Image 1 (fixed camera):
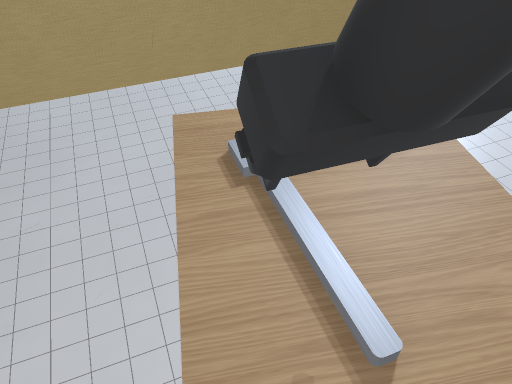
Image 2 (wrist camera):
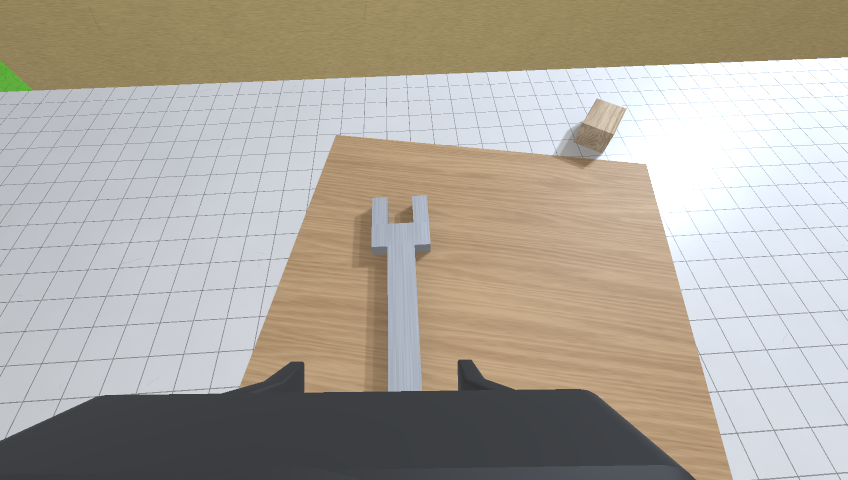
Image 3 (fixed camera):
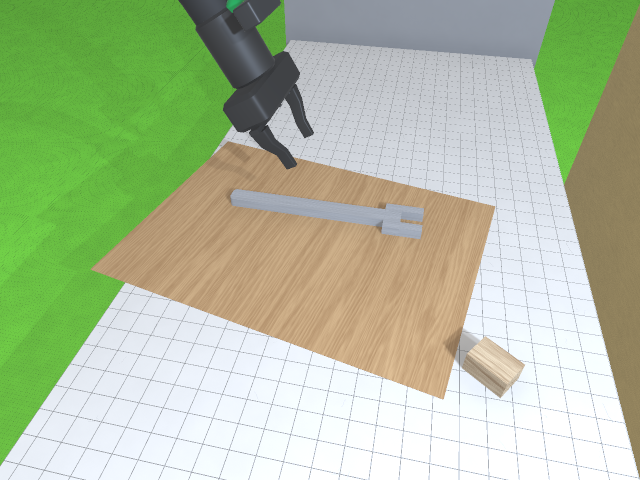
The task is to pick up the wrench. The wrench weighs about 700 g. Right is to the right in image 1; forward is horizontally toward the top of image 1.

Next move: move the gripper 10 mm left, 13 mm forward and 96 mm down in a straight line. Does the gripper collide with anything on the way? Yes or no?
Yes
